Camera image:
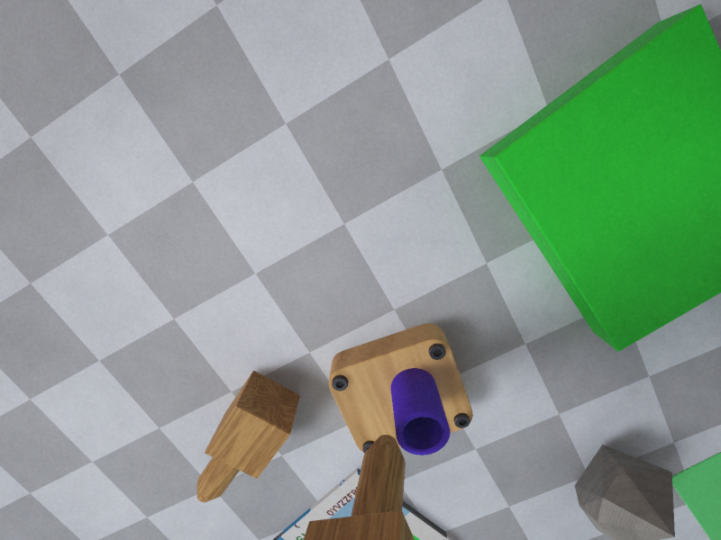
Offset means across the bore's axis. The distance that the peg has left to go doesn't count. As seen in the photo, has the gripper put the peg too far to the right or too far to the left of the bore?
It has put it too far to the left.

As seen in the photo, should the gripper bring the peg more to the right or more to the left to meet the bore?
It should bring it more to the right.

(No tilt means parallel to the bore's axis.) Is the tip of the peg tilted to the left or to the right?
The tip is tilted to the right.

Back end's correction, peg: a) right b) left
a
